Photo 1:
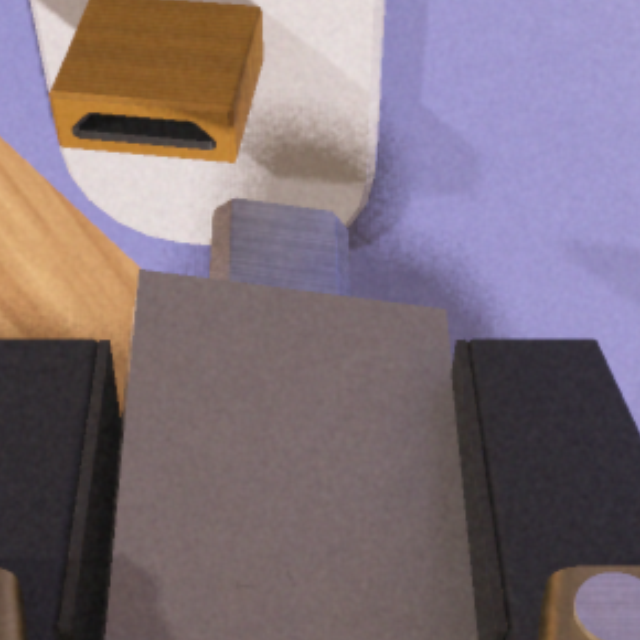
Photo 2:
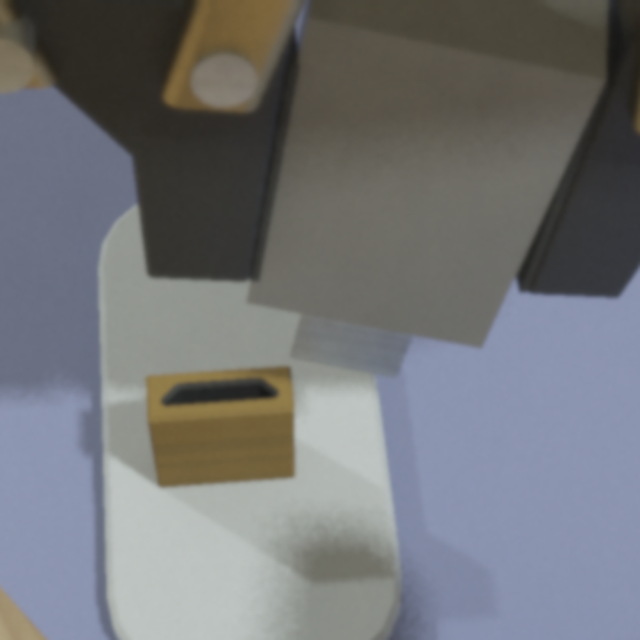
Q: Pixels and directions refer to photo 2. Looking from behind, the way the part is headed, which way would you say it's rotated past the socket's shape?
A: Clockwise.

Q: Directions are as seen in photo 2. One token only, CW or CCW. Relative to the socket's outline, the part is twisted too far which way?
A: CW

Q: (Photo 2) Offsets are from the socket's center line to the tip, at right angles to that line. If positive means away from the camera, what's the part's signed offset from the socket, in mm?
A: -0.8 mm

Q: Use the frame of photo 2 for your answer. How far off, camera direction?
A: 0.8 mm too close to the camera.

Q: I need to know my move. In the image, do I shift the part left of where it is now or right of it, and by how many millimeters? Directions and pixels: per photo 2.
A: Left of it, 12.2 mm

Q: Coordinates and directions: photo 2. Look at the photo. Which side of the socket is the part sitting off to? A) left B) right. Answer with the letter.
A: B

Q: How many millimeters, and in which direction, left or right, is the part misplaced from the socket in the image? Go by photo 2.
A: 12.2 mm, right

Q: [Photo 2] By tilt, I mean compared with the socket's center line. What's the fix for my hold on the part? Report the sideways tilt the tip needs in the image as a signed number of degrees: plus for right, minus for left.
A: 9°
